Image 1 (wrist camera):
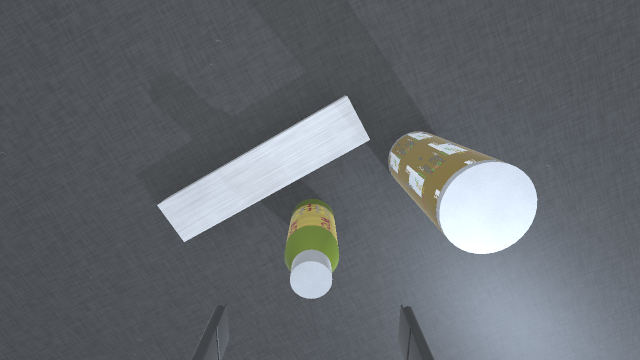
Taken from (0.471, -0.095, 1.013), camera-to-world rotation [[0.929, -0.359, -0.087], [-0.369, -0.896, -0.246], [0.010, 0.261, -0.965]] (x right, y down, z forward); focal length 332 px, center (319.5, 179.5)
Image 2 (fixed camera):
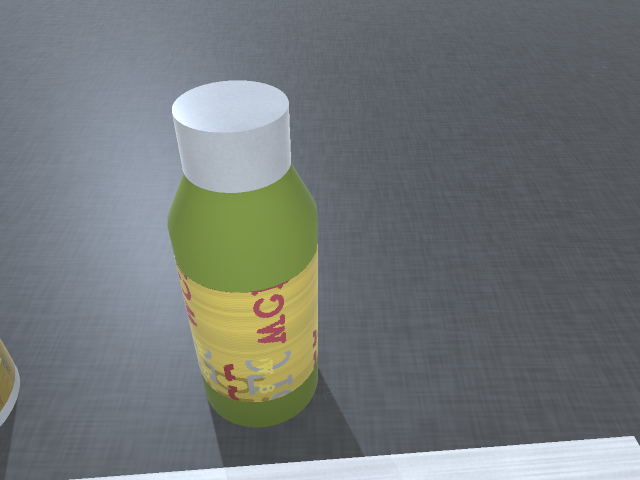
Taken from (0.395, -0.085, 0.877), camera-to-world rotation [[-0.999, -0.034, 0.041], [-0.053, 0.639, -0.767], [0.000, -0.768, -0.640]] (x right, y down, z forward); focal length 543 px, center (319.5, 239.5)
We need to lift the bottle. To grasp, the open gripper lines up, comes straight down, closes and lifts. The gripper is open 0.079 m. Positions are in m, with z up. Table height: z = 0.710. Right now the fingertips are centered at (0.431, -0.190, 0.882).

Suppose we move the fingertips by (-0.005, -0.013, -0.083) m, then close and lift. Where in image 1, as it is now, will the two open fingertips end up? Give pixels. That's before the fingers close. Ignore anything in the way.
(259, 259) and (370, 260)

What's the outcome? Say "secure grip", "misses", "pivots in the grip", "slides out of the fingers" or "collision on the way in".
secure grip

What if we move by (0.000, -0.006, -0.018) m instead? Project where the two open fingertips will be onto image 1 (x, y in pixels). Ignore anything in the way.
(241, 306) and (394, 307)
